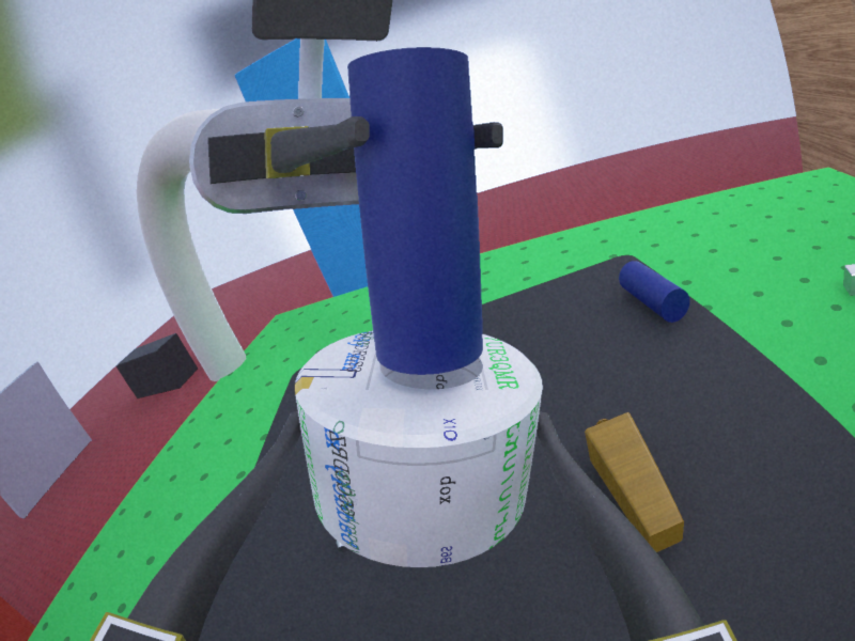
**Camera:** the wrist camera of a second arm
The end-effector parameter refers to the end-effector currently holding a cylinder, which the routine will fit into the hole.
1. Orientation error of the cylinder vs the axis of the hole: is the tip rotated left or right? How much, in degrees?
Right, 4 degrees

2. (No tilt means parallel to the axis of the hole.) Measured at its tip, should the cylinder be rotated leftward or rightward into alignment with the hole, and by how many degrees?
Leftward, 4°

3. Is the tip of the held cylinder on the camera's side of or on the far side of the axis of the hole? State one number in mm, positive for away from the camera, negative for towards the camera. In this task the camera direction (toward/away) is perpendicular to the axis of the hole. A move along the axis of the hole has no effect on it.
-10.3

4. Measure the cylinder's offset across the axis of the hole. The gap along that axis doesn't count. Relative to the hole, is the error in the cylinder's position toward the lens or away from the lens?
Toward the lens

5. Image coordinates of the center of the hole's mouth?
(431, 364)

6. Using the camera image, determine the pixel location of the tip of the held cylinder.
(429, 349)

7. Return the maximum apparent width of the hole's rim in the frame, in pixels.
103 px

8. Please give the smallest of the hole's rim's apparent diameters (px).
45 px

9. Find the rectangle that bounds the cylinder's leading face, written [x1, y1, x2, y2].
[376, 329, 483, 374]

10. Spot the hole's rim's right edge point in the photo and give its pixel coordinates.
(482, 364)

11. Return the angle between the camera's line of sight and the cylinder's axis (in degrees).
66 degrees

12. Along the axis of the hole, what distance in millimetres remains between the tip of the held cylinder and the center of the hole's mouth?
9.5 mm

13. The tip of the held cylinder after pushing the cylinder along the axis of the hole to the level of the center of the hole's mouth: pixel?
(429, 379)

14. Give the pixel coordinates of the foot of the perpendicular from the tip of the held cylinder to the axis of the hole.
(431, 335)
